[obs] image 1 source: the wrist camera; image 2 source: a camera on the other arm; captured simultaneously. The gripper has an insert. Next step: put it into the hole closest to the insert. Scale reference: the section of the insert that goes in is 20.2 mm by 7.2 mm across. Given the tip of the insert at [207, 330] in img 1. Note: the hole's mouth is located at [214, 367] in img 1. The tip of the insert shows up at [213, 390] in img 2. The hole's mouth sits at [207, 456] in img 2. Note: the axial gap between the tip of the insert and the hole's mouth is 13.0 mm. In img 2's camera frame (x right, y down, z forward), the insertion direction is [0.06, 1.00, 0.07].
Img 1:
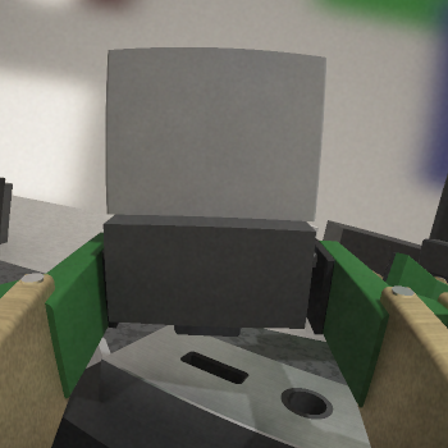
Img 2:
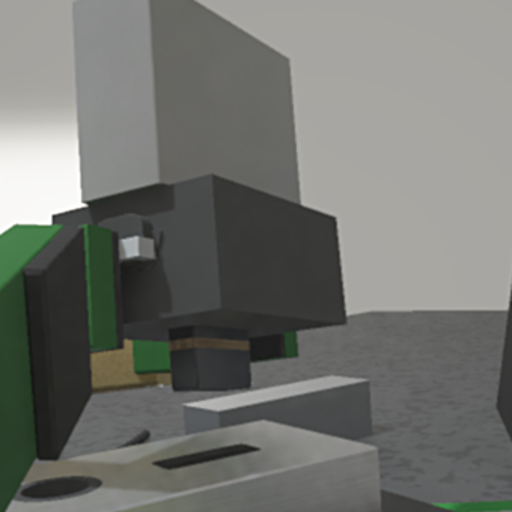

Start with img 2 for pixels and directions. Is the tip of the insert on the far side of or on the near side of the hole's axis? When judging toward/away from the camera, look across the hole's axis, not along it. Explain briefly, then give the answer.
Img 2: tip at [213, 390], hole at [207, 456]
Img 1: tip at [207, 330], hole at [214, 367]
Let g be the gap along the axis, d the offset away from img 2's camera, and s the offset to the right in img 2
s ≈ 2.3 mm
In img 2 it looks 13.6 mm out along the axis: 0.97 g + 0.23 d = 13.6
In img 1 it looks -4.6 mm across the axis (right is positive): -0.74 d - 0.68 s = -4.6
Solving: g = 13.0 mm, d = 4.1 mm
So: far side

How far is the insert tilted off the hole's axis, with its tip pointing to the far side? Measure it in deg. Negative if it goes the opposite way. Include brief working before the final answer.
If it were straight, the insert would be seen about 81° from end-on
It's seen about 93° from end-on
Its top leans 93 - 81 = 12° to the far side, so its tip points to the near side
So: -12

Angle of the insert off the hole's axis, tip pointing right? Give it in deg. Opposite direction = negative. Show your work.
Tip at [213, 390]
50 mm back along its center line: [198, 162]
If it were straight, that would be at [196, 153]
The difference has a component of 2.0 px right
At about 4.7 px/mm, that's 2.0 / 4.7 = 0.4 mm
Its top leans asin(0.4 / 50) = 0° that way
So: 0

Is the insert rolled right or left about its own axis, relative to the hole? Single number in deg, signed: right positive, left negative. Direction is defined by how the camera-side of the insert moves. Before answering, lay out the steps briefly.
Across its tip, its midline runs from [200, 391] to [226, 388]
Matched to the hole, that would run from [205, 391] to [221, 389]
So it's rolled about 26° right
So: 26

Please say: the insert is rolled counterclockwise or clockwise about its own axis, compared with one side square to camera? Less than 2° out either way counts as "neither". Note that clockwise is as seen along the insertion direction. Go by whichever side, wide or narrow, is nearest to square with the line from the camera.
clockwise
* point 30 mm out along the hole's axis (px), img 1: [234, 281]
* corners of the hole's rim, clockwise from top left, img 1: [182, 359], [192, 352], [246, 374], [238, 383]
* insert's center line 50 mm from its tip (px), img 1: [212, 165]
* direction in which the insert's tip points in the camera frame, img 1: [-0.04, 0.94, 0.35]
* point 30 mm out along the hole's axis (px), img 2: [197, 312]
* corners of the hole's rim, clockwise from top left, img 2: [154, 462], [240, 444], [258, 449], [171, 468]
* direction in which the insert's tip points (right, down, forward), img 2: [0.08, 0.99, -0.13]
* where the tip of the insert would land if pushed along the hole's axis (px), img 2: [217, 450]
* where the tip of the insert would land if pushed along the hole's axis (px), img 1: [200, 365]
